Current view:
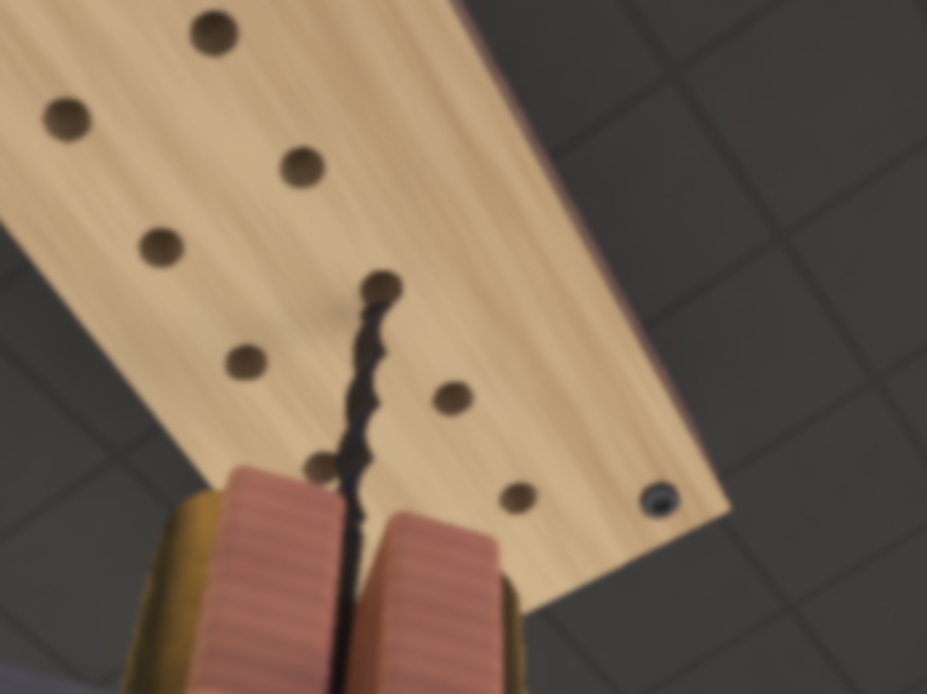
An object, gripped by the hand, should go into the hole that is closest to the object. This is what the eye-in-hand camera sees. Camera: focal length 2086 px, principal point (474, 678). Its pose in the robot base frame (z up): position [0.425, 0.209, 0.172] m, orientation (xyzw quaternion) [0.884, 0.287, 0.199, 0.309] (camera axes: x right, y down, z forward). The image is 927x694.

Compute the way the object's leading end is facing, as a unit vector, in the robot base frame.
[0.18, 0.11, -0.98]
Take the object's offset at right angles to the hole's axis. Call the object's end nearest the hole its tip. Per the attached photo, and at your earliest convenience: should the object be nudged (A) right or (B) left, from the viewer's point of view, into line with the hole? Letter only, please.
A
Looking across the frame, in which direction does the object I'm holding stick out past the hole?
To the left.
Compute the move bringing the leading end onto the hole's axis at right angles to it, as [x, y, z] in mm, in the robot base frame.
[-0.7, 1.7, 0.0]
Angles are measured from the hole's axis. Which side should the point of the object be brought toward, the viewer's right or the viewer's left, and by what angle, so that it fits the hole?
The viewer's left, 12°
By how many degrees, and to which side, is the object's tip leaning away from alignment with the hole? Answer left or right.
12 degrees, right
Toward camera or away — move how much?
1.6 mm toward the camera.
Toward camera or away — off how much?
1.6 mm away from the camera.
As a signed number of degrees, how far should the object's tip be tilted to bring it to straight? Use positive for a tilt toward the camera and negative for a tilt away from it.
+4°
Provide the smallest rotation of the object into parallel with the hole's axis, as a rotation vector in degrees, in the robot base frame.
[-7, 10, 0]
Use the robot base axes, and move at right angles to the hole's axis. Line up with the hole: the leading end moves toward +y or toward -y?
+y
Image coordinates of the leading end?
(376, 310)
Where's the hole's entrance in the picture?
(381, 289)
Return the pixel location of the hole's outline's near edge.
(376, 270)
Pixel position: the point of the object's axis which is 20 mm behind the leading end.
(357, 439)
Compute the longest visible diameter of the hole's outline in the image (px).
45
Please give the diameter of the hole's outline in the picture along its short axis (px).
38
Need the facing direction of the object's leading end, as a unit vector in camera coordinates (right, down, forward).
[0.04, -0.65, 0.76]
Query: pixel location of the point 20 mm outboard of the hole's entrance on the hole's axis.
(417, 421)
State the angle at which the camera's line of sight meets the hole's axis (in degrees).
32
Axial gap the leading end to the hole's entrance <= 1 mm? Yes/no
Yes
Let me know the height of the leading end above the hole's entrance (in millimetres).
0.4
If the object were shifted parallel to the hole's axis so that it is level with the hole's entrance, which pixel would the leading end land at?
(375, 307)
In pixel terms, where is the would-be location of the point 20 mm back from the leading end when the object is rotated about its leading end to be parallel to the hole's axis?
(411, 442)
